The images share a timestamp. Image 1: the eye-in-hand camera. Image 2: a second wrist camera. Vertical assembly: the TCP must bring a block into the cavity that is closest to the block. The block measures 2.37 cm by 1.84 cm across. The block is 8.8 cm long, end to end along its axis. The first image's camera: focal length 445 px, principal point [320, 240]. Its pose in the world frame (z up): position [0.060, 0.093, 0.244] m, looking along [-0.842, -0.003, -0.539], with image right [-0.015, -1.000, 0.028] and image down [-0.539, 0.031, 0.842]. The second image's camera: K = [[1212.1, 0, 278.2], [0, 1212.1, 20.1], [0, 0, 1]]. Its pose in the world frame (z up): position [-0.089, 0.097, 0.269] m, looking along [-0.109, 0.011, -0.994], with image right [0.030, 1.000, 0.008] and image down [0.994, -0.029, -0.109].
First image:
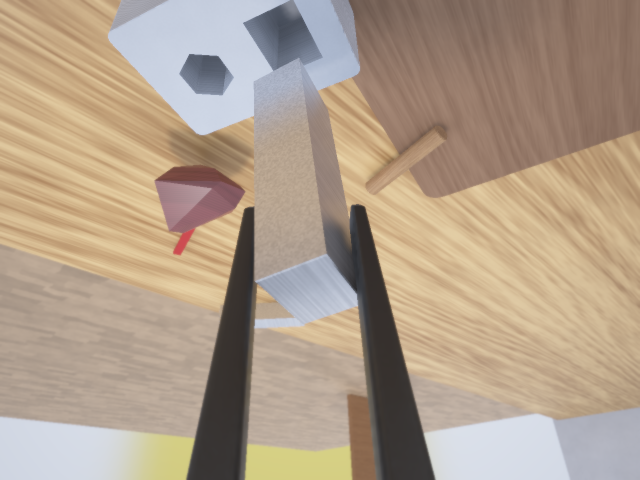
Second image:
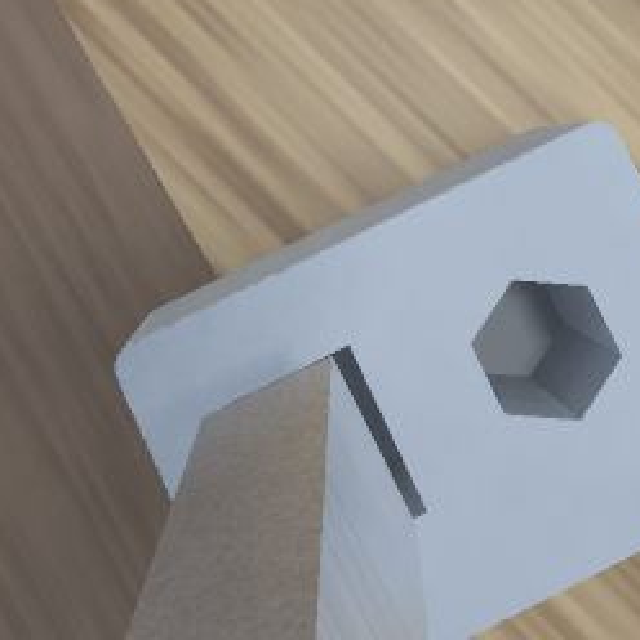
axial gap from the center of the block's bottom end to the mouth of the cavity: 25.9 mm
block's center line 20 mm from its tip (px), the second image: [302, 541]
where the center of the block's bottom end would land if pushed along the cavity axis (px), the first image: [292, 52]
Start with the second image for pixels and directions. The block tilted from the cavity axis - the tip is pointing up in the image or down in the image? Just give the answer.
up
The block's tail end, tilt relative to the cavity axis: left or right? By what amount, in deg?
left, 4 deg
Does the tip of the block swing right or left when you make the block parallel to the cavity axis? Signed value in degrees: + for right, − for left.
-4
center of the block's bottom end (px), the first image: [292, 95]
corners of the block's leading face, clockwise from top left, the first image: [253, 80], [299, 57], [327, 109], [286, 129]
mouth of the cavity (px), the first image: [284, 40]
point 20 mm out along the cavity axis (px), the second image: [330, 498]
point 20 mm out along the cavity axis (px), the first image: [283, 73]
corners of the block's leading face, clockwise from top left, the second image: [202, 416], [332, 354], [415, 522], [285, 582]
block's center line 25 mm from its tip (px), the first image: [296, 136]
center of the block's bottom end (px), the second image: [308, 469]
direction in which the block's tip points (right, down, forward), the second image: [0.06, -0.03, 1.00]
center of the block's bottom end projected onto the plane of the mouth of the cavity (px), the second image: [302, 424]
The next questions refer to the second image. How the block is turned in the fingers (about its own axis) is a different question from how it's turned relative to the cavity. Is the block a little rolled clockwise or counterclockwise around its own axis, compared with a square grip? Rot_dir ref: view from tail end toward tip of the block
counterclockwise
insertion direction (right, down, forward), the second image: [-0.01, 0.11, 0.99]
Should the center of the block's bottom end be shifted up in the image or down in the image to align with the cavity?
down
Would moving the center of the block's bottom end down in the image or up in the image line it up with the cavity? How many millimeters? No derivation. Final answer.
down, 5.1 mm
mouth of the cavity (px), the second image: [323, 459]
